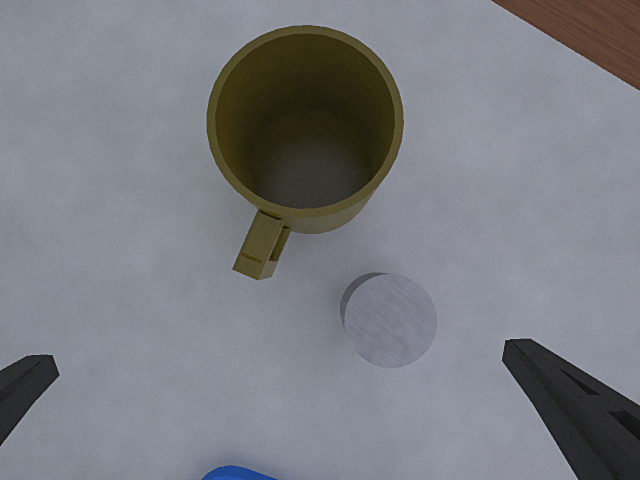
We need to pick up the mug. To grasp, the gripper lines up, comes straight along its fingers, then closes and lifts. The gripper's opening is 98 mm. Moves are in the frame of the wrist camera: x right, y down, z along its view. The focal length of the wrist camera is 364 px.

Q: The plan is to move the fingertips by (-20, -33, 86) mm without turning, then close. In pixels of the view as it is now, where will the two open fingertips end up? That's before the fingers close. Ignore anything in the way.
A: (149, 228) and (363, 221)

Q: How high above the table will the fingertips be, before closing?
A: 50 mm

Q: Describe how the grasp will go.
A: It's held firmly, and lifts cleanly.
